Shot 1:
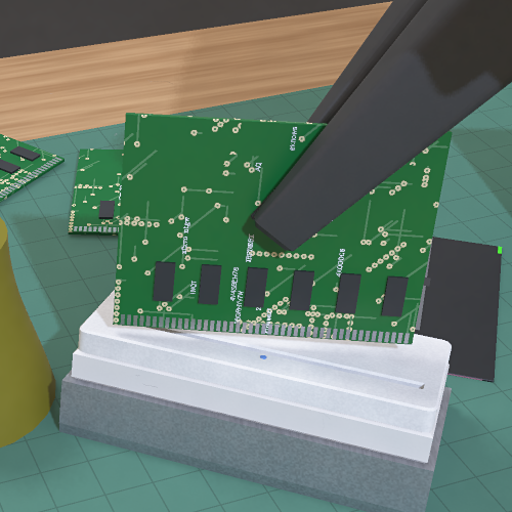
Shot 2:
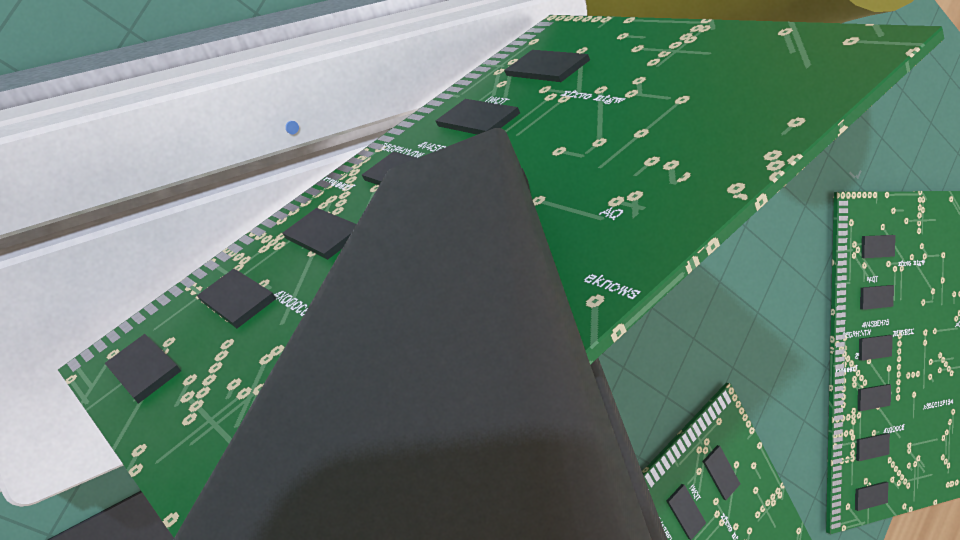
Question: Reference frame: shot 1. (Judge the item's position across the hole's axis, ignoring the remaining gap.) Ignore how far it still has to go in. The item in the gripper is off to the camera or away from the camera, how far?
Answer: Away from the camera, 3.4 mm.
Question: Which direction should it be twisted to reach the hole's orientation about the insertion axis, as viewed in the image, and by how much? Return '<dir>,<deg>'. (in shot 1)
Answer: clockwise,17
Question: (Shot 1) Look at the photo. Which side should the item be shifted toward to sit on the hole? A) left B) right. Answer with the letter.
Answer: B
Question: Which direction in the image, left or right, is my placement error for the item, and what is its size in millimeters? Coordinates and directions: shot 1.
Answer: Left, 2.6 mm
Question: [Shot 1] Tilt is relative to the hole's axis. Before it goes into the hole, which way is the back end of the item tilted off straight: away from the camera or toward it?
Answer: The back end is tilted 2° toward the camera.
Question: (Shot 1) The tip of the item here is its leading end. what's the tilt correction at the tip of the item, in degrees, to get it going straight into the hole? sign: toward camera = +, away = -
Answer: +2°
